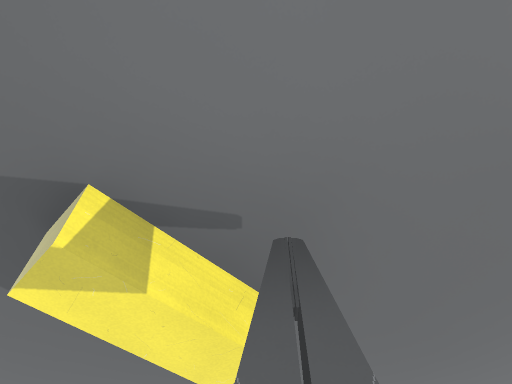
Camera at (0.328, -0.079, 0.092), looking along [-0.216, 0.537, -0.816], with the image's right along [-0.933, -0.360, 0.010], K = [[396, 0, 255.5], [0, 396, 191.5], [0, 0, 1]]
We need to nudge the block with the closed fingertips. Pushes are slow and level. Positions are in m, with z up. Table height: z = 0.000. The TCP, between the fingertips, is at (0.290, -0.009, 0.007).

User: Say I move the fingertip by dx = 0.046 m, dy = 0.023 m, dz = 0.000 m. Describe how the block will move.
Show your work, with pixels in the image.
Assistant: The push goes from (287, 243) to (113, 256).
In the image, it goes mostly left.
The center of mass is at (158, 296). Projected to the push's height, it's at (160, 285).
The push's line passes above the center of mass.
Pushing left, above the center of mass, turns it counterclockwise.
Answer: It slides, and turns counterclockwise by about 25° (seen from above).

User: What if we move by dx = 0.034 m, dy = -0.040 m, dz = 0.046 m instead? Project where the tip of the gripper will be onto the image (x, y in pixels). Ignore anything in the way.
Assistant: (196, 199)

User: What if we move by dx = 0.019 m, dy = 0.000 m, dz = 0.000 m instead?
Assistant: (225, 226)

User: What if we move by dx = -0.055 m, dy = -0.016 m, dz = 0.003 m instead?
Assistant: (483, 261)
